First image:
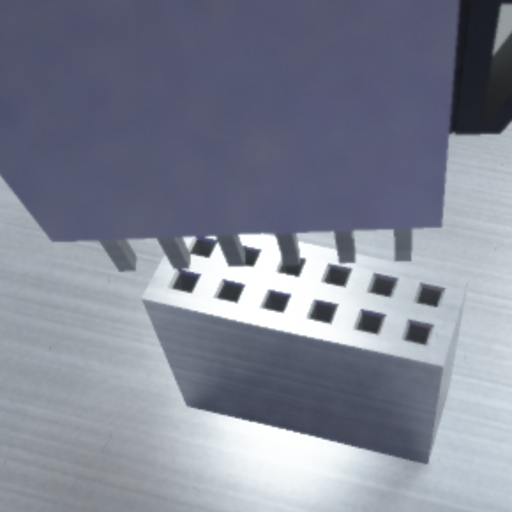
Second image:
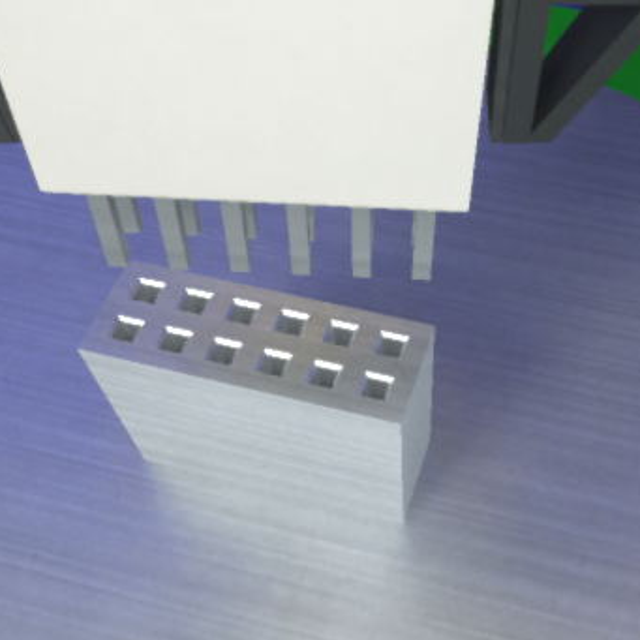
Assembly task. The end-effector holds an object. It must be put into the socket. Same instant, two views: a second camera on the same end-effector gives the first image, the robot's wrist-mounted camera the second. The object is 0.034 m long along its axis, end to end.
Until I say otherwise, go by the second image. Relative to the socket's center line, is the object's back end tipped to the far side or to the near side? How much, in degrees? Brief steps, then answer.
Leading end at (274, 250)
10 mm back along its center line: (261, 129)
If it were straight, that would be at (252, 143)
The difference has a component of 15.0 px to the far side
At about 8.97 px/mm, that's 15.0 / 8.97 = 1.7 mm
Its back end leans asin(1.7 / 10) = 10° that way, so its leading end points to the near side
=> 10° to the far side
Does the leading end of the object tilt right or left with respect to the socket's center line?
Left
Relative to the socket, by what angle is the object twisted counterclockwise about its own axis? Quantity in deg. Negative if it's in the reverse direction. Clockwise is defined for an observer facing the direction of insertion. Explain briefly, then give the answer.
Across its leading end, its midline runs from (117, 243) to (429, 257)
Matched to the socket, that would run from (132, 220) to (424, 282)
So it's rolled about 16° counterclockwise
=> 16
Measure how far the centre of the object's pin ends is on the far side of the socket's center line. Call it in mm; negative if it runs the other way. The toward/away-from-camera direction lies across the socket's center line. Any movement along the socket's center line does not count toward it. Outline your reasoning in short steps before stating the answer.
The second image: leading end at (274, 250), socket at (257, 337)
The first image: leading end at (265, 234), socket at (306, 288)
Let g be the gap along the axis, d the offset away from the second image's camera, and s the offset to the right in the second image
s ≈ 3.4 mm
In the second image it looks 6.6 mm out along the axis: 0.68 g + 0.74 d - 0.02 s = 6.6
In the first image it looks 4.9 mm out along the axis: 0.69 g - 0.72 d - 0.1 s = 4.9
Solving: g = 8.7 mm, d = 1.0 mm
=> 1.0
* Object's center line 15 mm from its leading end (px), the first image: (223, 98)
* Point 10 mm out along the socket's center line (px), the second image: (234, 255)
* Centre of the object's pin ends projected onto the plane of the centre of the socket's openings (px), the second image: (290, 322)
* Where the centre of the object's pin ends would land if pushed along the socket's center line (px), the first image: (276, 301)
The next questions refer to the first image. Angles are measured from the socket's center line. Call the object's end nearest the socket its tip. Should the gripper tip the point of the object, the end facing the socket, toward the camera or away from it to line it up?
Toward the camera
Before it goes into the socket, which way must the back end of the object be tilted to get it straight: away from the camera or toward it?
The back end must be tilted 10° away from the camera.
